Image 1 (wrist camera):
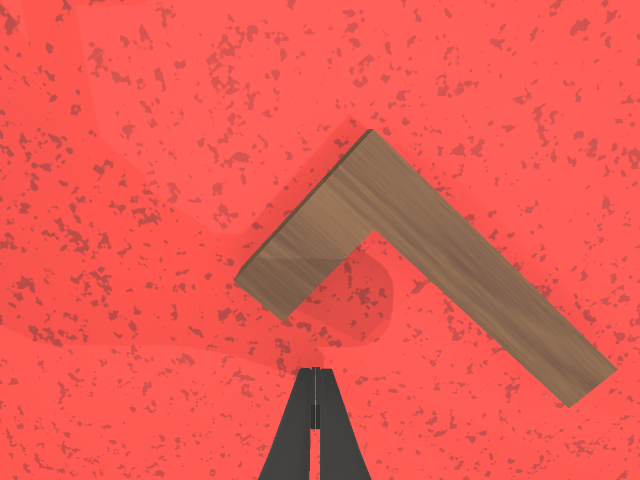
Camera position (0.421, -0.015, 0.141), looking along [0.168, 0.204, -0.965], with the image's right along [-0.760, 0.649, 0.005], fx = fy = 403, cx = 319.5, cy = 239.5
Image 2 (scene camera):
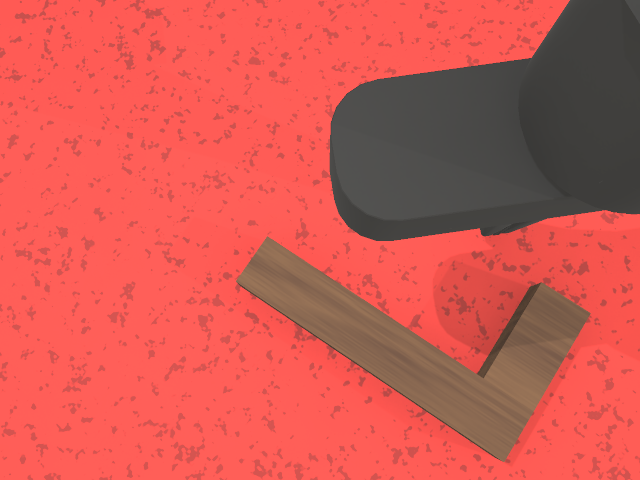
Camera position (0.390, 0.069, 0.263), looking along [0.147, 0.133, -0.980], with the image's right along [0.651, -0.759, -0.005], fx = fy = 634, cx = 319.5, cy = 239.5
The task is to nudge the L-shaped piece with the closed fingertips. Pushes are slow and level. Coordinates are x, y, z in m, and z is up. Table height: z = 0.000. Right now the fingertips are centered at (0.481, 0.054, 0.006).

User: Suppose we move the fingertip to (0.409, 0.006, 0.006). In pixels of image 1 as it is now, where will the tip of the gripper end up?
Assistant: (386, 157)

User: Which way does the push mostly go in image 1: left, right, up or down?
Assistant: up

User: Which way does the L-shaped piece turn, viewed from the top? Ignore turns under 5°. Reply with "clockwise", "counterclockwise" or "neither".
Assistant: clockwise

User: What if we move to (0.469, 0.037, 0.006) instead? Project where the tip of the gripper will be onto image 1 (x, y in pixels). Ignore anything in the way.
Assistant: (309, 329)

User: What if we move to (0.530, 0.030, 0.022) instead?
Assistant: (165, 440)
